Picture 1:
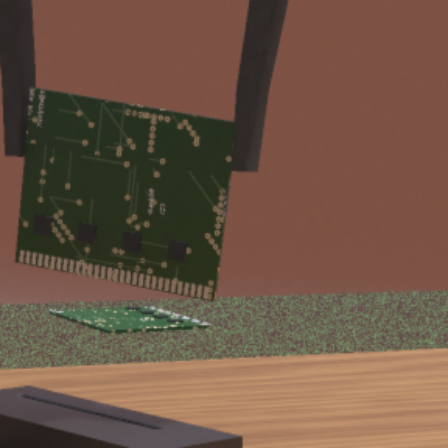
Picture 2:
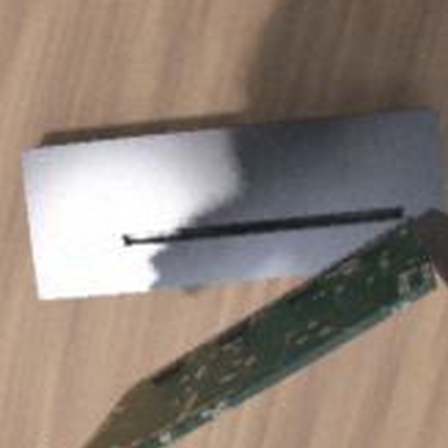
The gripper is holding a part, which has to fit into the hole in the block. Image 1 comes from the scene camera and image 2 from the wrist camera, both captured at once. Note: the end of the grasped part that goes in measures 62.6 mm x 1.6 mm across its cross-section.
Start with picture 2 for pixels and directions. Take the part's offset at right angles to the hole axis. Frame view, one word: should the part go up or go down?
up
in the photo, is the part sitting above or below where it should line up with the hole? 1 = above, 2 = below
2
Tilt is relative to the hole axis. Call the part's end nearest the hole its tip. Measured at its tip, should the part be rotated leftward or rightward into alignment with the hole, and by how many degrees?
Leftward, 8°
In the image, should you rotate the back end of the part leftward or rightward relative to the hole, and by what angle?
Rightward, 8°
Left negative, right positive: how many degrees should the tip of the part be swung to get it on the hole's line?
-8°
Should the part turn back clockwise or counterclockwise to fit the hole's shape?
clockwise
